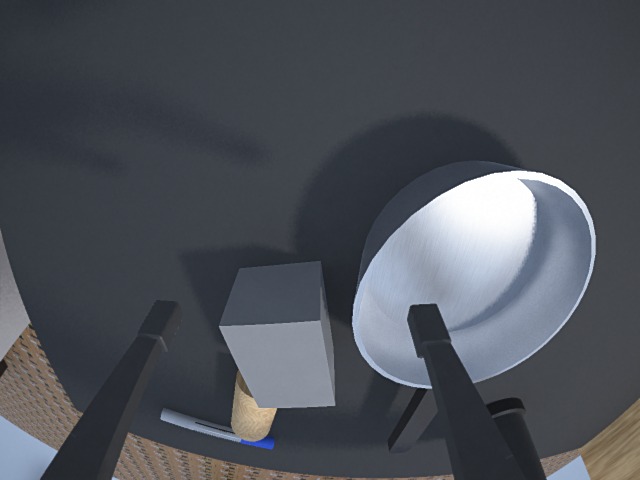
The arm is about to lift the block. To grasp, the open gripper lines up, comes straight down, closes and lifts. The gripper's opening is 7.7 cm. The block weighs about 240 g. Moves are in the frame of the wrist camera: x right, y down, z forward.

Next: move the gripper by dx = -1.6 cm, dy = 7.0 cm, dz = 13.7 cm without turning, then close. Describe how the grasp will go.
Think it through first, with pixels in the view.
Open fingertips: [240, 356] and [336, 359]
Their height above the table: 1.2 cm
Way in: clear.
The fingers overlap it by 4.3 cm from their tips.
Width at the pads: 5.5 cm
Once gripped, the pads press on it head-on.
Weight: about 240 g
Center of mass: [287, 340], 4.2 cm horizontally from the middle of where it's gripped
The pads can hold that.
Answer: It's held firmly, and lifts cleanly.
